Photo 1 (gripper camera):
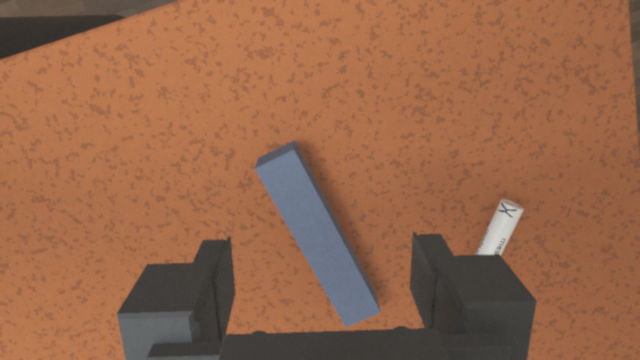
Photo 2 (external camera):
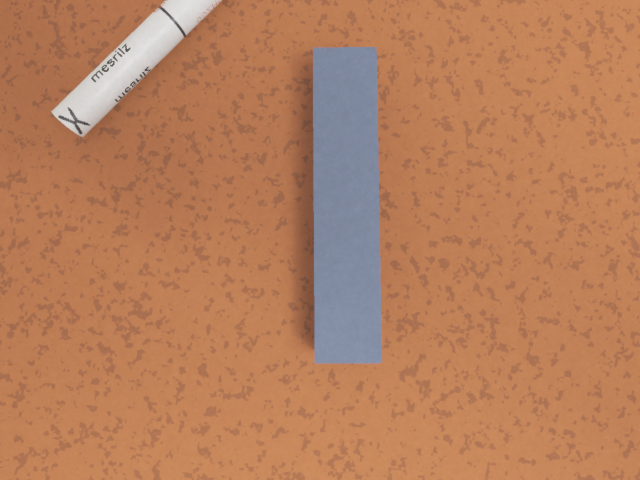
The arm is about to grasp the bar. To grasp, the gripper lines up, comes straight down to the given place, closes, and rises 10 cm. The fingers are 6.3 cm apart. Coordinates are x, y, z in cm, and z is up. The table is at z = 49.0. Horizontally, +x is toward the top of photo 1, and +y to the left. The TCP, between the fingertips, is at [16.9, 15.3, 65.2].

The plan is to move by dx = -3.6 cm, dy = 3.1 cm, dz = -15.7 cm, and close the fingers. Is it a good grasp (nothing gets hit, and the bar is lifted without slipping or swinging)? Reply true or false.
false
